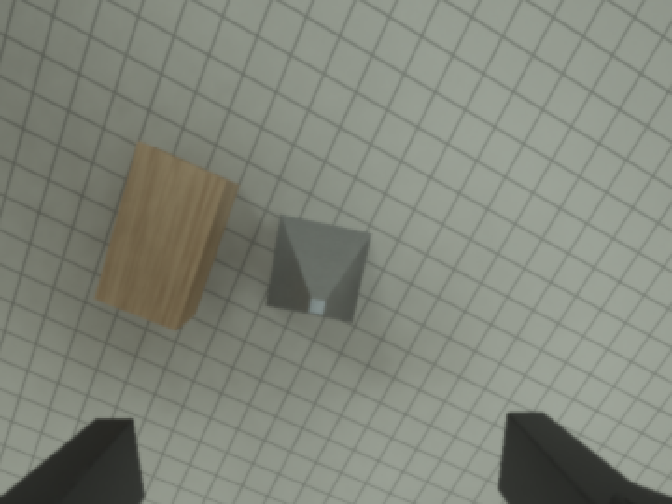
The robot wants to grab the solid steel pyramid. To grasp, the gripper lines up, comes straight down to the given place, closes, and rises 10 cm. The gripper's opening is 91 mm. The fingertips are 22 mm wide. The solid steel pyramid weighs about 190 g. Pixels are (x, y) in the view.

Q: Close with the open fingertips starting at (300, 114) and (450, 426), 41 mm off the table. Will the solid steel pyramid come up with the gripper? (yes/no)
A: no
